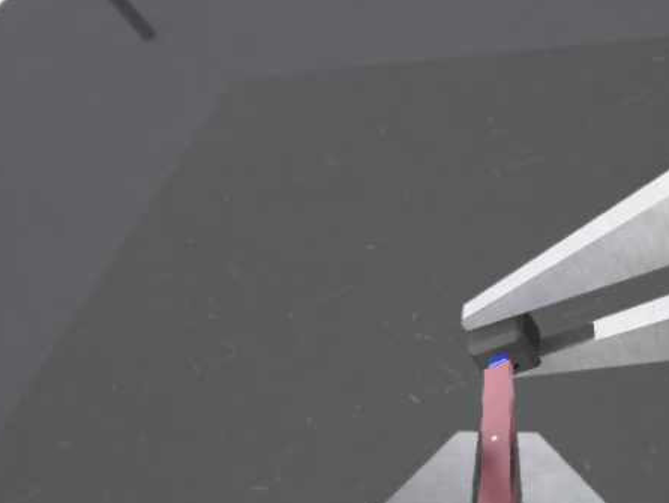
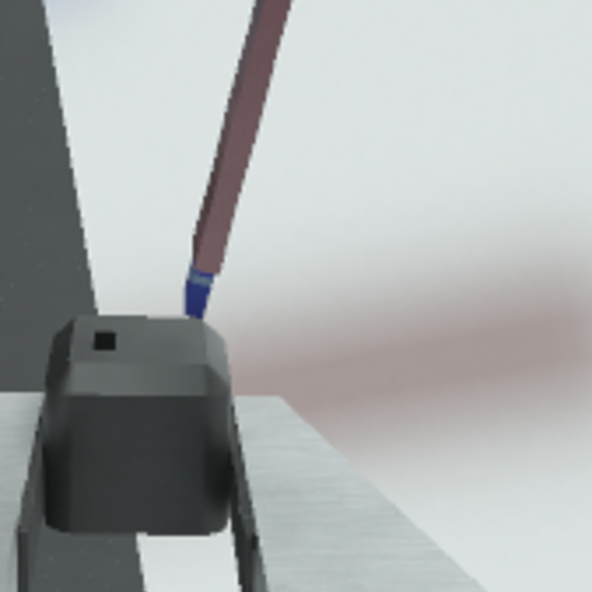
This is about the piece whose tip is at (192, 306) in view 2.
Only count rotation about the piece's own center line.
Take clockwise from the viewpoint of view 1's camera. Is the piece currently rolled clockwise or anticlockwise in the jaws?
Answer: anticlockwise
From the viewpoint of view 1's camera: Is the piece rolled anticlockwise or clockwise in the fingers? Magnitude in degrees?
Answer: anticlockwise, 27 degrees
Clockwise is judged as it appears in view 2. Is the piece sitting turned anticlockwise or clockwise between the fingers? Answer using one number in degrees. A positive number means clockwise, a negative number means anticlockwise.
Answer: -27
